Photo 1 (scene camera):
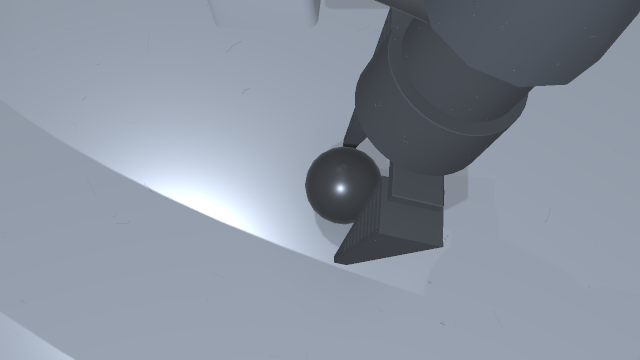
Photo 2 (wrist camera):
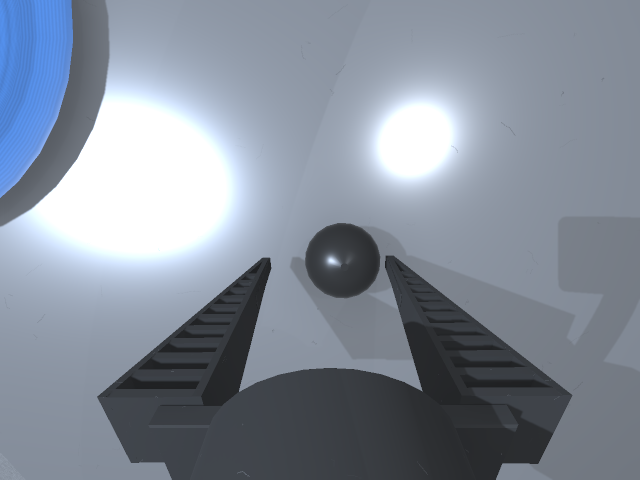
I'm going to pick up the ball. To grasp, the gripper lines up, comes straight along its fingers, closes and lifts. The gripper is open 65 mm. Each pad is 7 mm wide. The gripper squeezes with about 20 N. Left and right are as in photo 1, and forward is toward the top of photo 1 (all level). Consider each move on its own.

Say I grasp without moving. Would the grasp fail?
No.

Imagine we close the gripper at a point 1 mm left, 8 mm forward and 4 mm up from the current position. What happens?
It's held firmly, and lifts cleanly.

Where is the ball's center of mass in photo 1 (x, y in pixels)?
(343, 185)

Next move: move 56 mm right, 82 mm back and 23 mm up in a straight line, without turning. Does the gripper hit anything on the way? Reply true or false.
true

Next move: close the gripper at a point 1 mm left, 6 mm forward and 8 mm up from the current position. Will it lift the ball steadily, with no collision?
Yes

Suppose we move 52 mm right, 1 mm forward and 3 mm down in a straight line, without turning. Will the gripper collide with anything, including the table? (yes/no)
no
